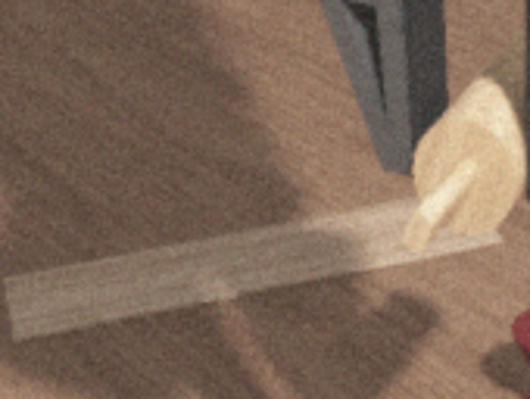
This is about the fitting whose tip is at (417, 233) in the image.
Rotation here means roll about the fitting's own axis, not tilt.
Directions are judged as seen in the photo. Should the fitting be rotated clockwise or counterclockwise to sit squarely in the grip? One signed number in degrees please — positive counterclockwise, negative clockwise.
21
